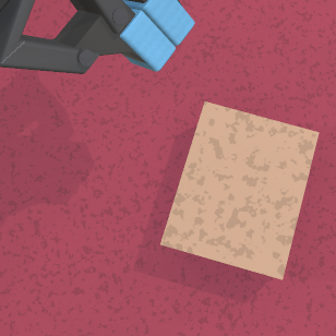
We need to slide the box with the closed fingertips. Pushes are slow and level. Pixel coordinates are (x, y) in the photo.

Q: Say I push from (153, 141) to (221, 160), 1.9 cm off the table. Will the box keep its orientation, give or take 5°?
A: No.
